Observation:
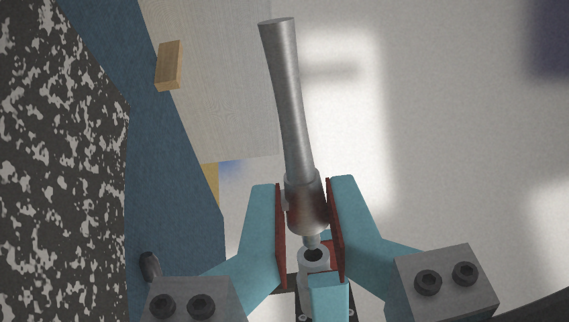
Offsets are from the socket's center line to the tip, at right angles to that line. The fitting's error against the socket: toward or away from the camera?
Toward
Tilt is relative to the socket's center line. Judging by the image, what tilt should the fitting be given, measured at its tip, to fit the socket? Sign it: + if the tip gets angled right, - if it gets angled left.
-2°
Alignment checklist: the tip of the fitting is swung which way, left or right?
right
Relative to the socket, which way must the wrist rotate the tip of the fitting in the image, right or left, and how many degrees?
Left, 2 degrees
